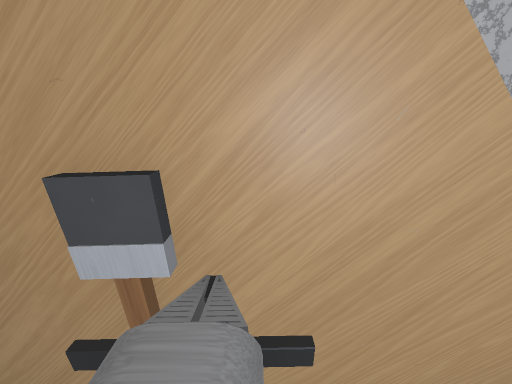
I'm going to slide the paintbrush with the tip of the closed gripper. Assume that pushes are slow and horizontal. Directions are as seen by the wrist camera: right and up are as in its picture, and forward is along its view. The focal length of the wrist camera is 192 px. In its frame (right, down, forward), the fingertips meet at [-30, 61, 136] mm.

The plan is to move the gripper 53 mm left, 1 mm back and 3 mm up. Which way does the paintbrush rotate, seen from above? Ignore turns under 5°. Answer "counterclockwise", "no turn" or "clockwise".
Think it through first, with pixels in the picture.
The push goes from [214, 277] to [137, 273].
In the picture, it goes mostly left.
The center of mass is at [130, 269].
The push's line passes through the center of mass.
Pushing left, through the center of mass, slides it with almost no turn.
Answer: no turn

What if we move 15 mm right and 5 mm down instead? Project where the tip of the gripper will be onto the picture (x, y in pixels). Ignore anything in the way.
[235, 284]

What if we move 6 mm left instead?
[206, 277]

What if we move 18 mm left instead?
[189, 277]

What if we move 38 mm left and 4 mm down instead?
[160, 283]

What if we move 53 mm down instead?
[214, 352]
